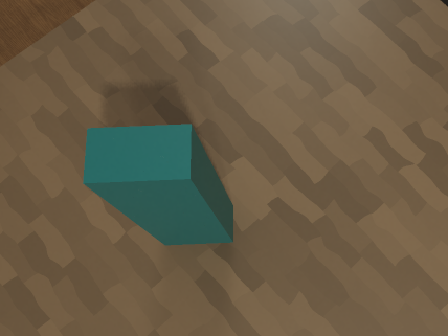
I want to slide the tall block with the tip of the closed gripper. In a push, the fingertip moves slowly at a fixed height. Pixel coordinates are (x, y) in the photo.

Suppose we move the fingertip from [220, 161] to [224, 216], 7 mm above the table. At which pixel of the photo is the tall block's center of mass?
[175, 197]

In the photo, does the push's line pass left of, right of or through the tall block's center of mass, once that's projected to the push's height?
Right of it

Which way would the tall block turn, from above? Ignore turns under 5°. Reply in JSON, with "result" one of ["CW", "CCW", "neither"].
{"result": "CW"}
